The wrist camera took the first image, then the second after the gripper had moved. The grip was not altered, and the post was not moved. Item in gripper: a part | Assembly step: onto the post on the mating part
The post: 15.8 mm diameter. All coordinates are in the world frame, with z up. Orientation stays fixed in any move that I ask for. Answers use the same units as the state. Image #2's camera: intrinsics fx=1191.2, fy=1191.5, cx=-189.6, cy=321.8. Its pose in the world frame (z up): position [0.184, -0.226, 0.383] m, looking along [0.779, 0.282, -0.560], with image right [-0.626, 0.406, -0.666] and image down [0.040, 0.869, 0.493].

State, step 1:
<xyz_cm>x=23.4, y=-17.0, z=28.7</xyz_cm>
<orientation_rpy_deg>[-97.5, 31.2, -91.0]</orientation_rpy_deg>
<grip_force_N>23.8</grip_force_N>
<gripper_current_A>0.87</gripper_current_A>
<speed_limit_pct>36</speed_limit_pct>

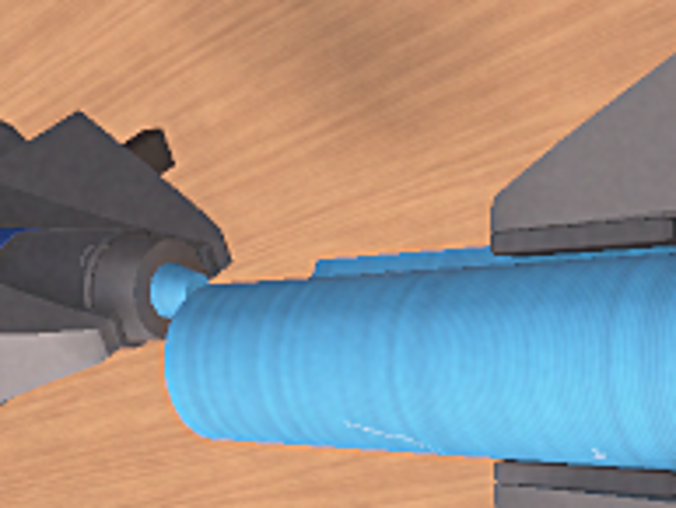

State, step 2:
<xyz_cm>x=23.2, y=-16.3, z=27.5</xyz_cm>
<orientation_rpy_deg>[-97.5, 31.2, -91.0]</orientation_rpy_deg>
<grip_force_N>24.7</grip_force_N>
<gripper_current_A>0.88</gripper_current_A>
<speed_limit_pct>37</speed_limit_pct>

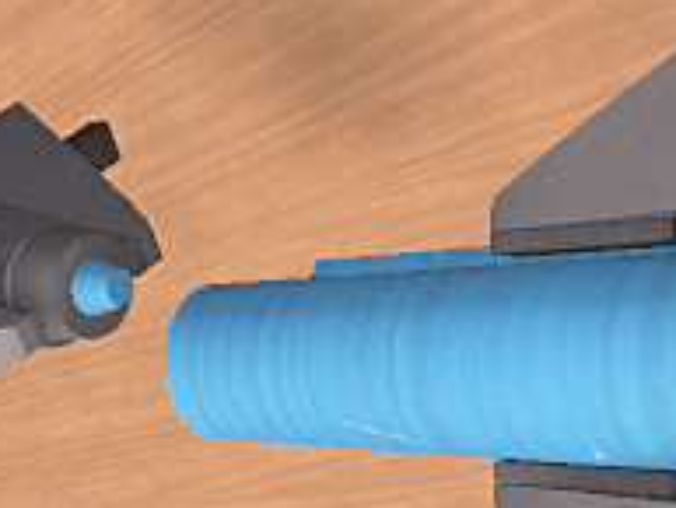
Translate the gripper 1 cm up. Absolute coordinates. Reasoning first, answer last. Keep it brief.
Now at x=23.2, y=-16.3, z=27.5
Move by x=0.0, y=0.0, z=1.0
x: 23.2 + 0.0 = 23.2
y: -16.3 + 0.0 = -16.3
z: 27.5 + 1.0 = 28.5
=> x=23.2, y=-16.3, z=28.5
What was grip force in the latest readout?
24.7 N
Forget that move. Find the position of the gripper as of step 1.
x=23.4, y=-17.0, z=28.7
